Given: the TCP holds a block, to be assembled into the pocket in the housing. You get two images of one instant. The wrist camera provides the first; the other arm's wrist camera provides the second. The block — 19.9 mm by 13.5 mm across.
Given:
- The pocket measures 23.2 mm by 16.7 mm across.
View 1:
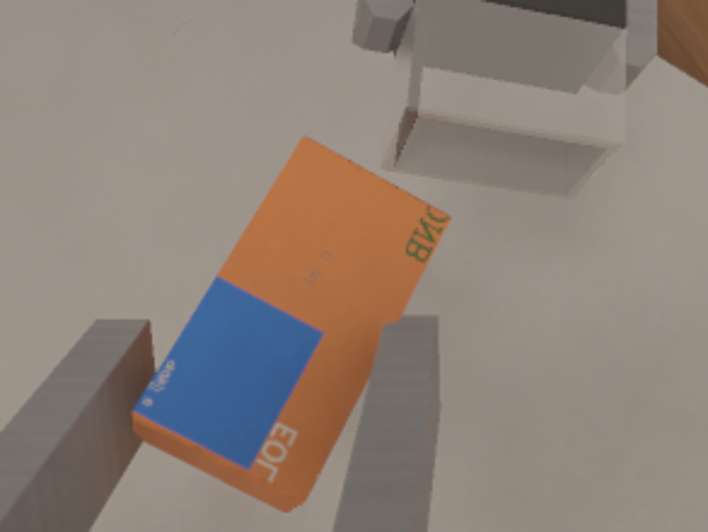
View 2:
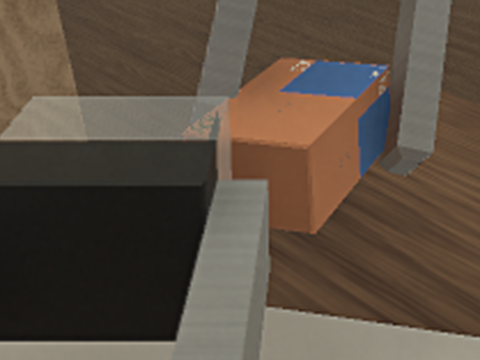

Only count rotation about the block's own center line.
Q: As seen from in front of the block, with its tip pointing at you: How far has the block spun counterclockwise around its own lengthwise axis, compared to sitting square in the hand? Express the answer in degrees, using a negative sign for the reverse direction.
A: 19
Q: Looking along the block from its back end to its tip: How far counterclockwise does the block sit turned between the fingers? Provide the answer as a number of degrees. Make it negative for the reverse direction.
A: -19
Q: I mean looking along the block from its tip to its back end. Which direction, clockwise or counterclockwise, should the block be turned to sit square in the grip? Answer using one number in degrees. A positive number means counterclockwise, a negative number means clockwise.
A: -19
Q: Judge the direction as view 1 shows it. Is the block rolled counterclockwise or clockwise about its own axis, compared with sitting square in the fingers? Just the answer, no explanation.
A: Clockwise
